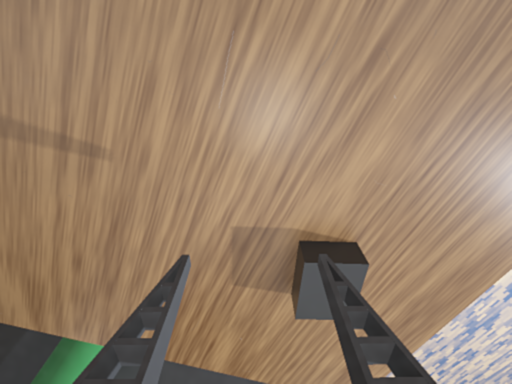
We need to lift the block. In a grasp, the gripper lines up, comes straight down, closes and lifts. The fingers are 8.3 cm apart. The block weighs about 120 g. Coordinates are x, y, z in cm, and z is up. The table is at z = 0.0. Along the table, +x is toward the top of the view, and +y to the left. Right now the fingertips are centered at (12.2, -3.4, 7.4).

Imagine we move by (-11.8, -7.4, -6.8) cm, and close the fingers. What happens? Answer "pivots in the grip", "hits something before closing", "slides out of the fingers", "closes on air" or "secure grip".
secure grip

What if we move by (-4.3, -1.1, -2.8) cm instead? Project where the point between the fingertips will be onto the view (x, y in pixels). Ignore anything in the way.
(267, 276)

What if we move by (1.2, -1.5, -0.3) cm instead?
(278, 241)
